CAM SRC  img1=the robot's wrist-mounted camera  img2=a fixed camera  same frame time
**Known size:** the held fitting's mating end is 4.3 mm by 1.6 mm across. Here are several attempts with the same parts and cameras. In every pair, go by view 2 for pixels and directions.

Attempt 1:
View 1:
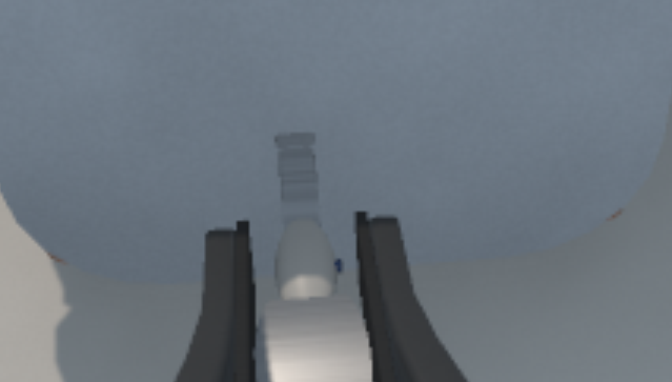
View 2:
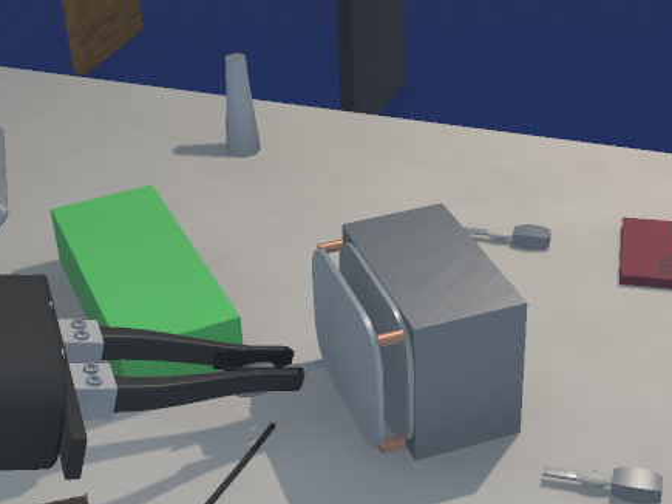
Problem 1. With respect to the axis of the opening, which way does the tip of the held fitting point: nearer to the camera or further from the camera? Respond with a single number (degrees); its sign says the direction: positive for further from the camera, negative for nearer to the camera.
0

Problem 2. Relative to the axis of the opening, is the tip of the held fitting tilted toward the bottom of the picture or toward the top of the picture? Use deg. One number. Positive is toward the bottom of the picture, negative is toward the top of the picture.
0

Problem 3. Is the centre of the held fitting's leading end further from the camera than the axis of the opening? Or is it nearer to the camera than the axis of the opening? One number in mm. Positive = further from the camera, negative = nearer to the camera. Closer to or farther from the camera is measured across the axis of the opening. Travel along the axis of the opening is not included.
0

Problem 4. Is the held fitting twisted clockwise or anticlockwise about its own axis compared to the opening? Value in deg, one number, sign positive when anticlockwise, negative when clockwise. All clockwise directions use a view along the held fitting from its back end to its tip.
0

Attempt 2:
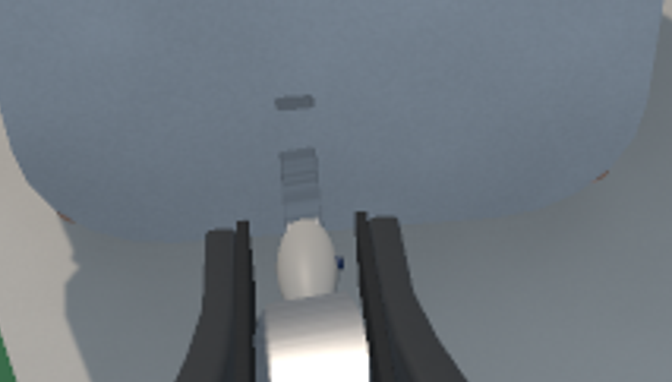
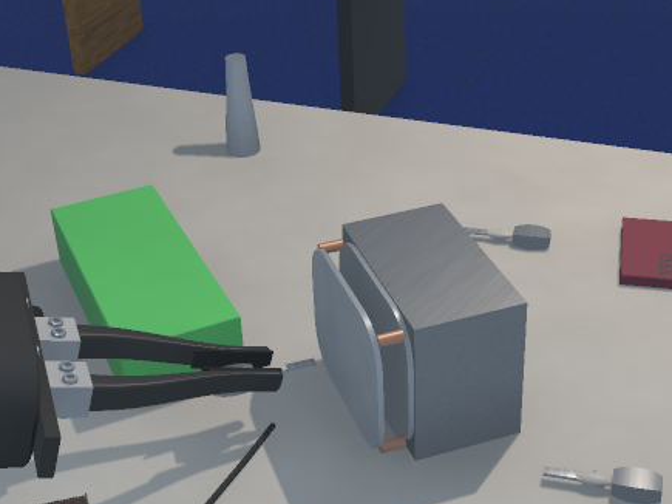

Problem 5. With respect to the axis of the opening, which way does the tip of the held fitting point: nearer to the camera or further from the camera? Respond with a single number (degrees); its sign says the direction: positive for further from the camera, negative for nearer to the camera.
1

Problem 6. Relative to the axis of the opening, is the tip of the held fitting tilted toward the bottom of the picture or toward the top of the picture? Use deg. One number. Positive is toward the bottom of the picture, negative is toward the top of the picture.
1

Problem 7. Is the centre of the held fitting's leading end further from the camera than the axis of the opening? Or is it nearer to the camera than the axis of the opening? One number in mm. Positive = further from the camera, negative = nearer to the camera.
-1

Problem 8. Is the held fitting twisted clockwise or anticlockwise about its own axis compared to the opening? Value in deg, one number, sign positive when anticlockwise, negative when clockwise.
7

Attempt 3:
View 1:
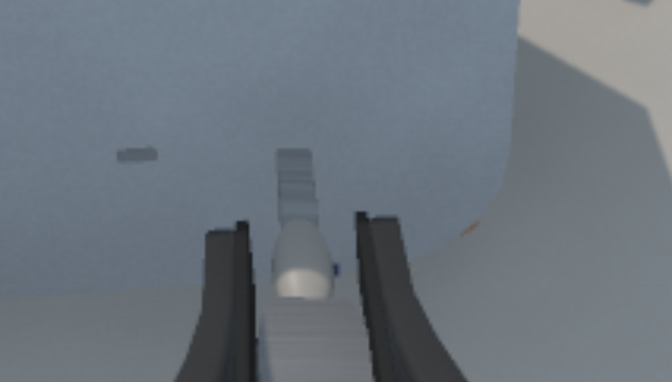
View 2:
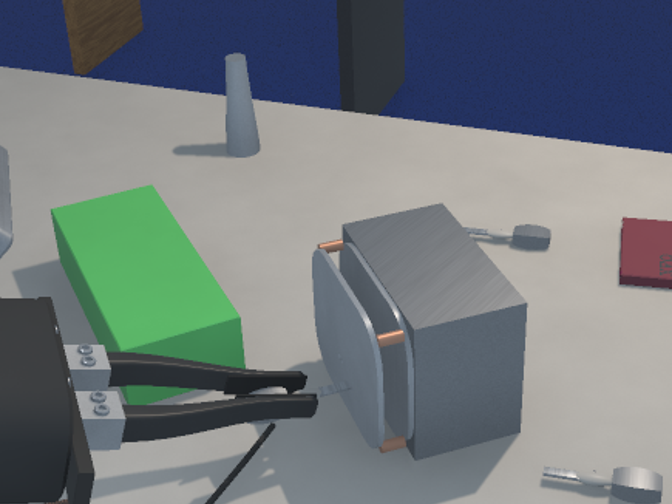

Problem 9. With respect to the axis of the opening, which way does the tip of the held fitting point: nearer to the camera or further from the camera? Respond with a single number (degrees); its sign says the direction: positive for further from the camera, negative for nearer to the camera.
0

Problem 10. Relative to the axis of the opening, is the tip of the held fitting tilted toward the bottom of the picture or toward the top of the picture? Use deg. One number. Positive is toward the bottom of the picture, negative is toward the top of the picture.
0

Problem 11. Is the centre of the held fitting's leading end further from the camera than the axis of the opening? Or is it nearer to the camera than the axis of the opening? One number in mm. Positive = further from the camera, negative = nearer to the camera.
-15

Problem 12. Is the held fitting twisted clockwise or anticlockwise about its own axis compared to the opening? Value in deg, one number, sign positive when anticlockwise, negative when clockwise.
-9

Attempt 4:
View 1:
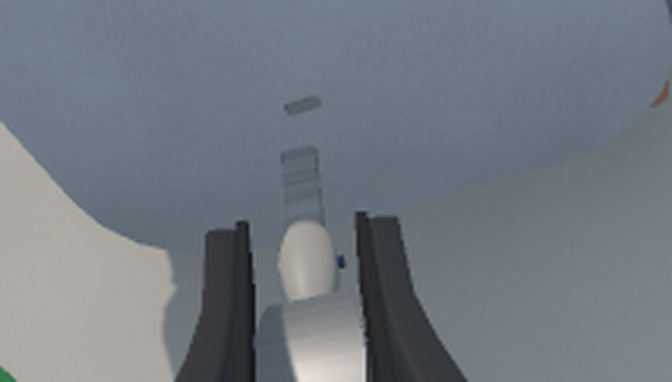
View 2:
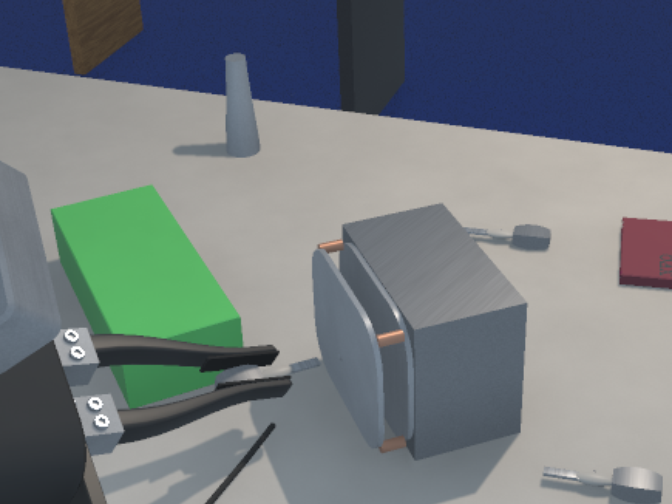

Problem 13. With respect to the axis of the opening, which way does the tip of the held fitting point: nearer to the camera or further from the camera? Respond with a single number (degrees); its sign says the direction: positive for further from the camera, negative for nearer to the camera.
8

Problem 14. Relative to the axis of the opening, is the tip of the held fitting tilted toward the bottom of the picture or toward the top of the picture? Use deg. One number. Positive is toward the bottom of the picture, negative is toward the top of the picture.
-2

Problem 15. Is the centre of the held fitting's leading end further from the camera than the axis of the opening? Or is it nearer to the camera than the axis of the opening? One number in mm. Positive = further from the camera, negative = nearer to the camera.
-2

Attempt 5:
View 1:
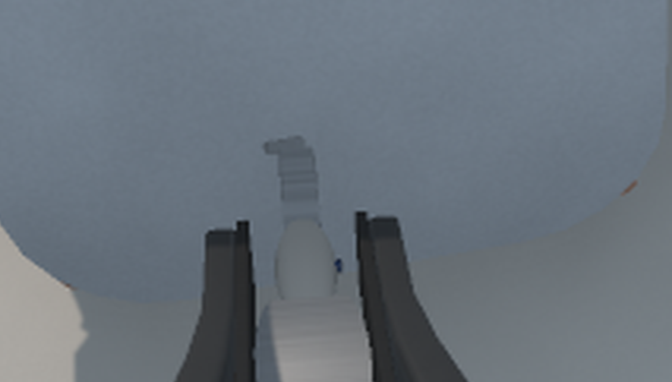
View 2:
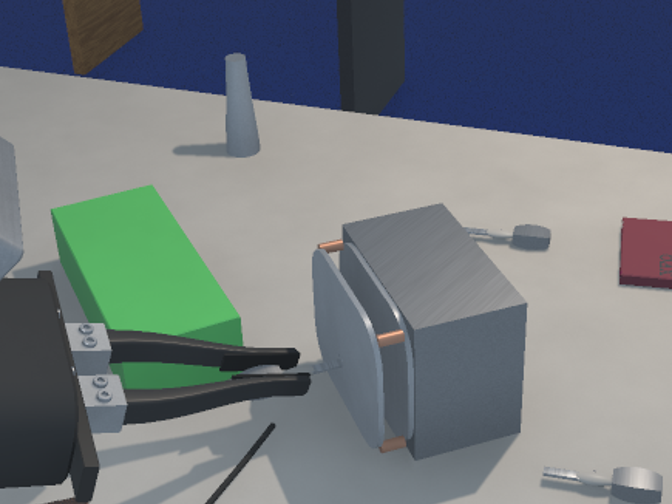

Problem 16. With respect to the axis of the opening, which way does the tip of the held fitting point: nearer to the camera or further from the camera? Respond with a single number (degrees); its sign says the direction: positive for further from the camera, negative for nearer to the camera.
0

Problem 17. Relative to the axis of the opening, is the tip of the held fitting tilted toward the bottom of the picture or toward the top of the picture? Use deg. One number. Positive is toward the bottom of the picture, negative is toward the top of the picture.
0

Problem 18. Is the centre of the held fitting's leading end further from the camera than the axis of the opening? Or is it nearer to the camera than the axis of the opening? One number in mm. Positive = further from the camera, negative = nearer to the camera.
0

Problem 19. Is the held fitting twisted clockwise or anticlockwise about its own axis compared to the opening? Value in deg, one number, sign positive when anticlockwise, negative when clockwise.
-7

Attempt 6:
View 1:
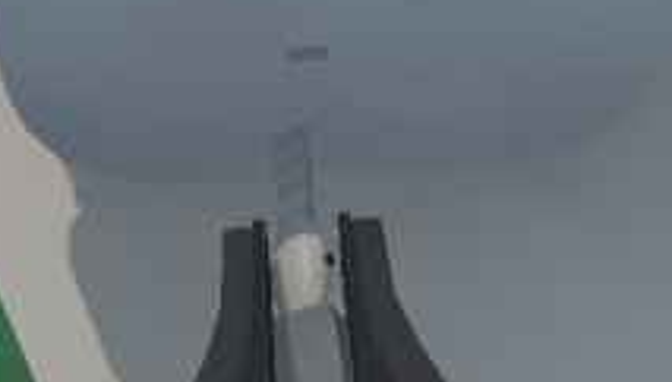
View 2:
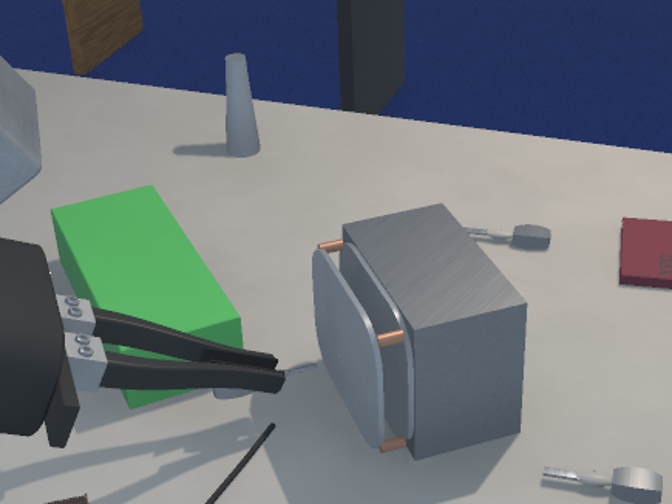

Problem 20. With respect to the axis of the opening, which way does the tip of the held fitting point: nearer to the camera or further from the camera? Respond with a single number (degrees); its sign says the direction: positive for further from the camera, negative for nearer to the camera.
0

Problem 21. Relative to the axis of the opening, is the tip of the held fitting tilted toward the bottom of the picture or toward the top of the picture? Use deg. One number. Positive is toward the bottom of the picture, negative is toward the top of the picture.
0

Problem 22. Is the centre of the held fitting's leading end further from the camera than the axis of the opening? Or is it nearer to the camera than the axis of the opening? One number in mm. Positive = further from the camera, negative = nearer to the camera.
4

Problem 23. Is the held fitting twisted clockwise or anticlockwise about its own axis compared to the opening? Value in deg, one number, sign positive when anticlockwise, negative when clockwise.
26
